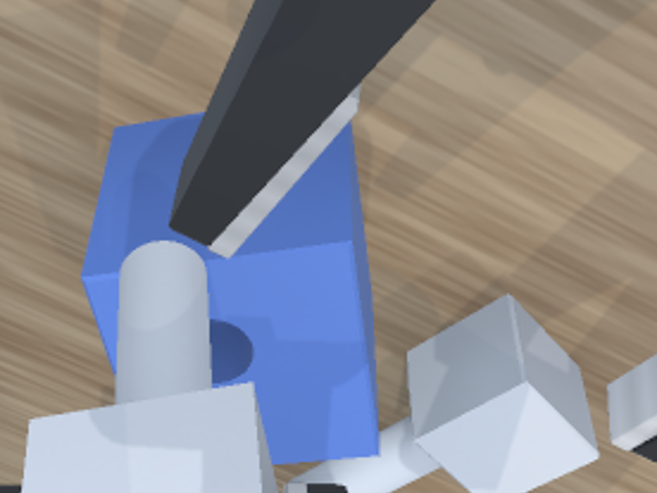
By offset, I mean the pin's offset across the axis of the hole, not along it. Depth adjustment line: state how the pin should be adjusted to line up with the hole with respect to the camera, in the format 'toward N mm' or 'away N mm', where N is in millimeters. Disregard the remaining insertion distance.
away 18 mm

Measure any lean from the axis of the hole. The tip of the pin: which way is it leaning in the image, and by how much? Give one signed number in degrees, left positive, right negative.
5°

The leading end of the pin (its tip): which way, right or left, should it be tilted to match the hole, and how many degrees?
Right, 5°

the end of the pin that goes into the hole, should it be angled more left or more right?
right

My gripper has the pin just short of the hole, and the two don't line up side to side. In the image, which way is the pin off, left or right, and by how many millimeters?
Left, 7 mm
